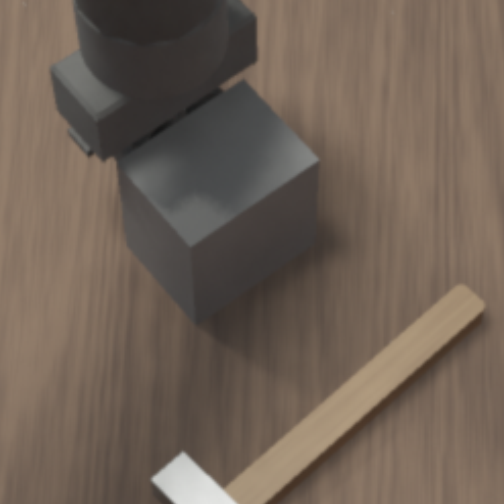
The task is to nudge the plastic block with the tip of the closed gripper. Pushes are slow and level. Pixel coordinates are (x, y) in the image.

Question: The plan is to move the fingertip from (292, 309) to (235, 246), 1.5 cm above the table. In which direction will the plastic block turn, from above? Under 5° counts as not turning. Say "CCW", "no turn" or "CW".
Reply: no turn
